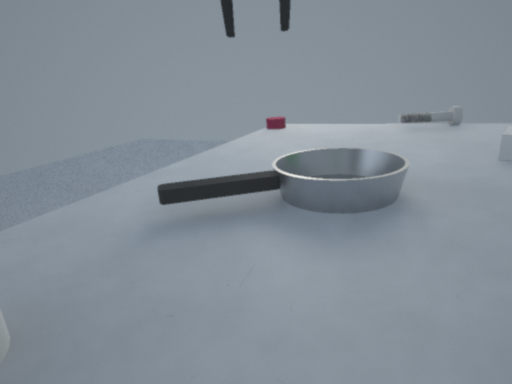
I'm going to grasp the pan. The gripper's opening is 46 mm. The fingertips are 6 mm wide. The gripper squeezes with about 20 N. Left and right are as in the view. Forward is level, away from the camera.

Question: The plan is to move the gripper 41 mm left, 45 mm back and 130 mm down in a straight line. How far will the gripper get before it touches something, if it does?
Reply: All the way
